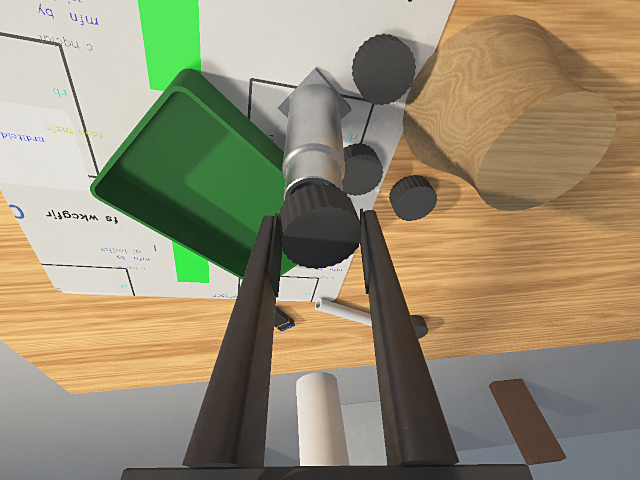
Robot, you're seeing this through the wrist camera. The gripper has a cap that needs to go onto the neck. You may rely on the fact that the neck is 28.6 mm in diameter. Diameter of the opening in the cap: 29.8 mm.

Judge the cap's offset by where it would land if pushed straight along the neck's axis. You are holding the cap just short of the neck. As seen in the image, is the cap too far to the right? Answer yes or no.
Yes

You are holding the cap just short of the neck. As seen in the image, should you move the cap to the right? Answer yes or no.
No

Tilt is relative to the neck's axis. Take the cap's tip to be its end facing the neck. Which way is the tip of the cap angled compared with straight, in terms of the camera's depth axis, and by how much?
Away from the camera, 7°

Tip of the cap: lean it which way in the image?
Right

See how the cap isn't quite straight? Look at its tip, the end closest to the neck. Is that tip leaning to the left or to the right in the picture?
Left

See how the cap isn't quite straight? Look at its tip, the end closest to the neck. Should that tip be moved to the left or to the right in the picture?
Right

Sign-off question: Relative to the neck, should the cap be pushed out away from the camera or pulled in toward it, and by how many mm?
In toward the camera, 1 mm

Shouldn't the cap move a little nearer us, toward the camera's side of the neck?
Yes
